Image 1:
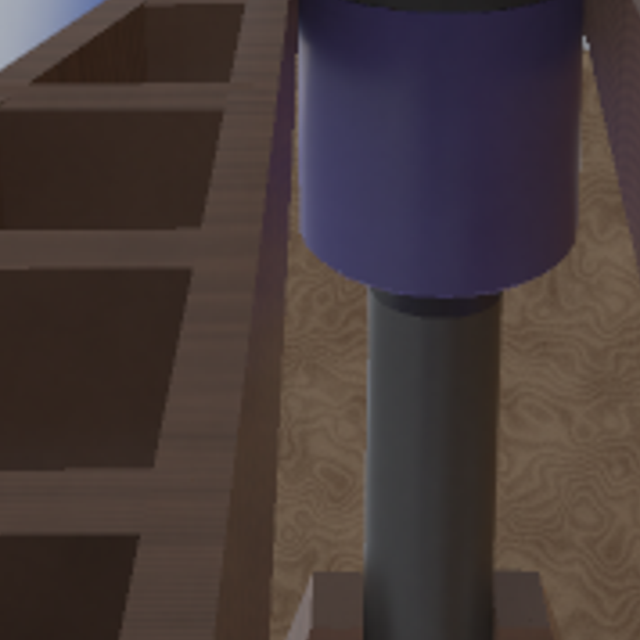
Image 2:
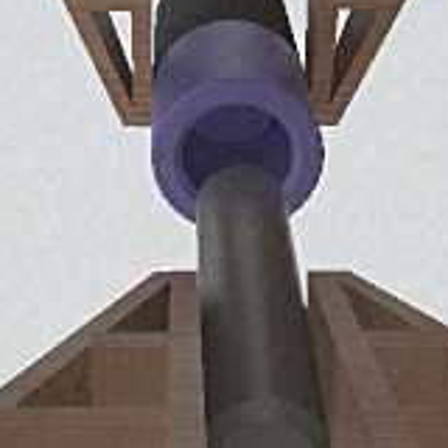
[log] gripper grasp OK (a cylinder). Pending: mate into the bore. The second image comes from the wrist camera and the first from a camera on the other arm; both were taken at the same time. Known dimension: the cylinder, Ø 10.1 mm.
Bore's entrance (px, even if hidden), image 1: (438, 225)
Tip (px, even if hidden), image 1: (436, 269)
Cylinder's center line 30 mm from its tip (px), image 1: (427, 632)
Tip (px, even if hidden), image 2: (240, 202)
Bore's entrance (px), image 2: (238, 159)
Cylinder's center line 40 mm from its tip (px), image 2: (260, 399)
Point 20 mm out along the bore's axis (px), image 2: (248, 243)
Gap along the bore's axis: 5 mm
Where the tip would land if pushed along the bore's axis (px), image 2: (238, 182)
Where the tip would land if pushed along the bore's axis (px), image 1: (437, 206)
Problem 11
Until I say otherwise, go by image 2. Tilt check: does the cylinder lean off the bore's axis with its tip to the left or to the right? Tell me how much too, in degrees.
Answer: Right, 1 degree
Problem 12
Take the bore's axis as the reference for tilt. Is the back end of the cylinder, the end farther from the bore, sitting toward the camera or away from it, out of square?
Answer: Toward the camera
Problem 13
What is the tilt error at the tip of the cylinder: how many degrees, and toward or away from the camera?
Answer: 3° away from the camera
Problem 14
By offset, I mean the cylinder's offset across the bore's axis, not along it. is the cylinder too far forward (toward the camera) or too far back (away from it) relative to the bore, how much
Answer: too far back, 3 mm
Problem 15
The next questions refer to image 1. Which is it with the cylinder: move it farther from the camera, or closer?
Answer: Move it closer to the camera, 3 mm.
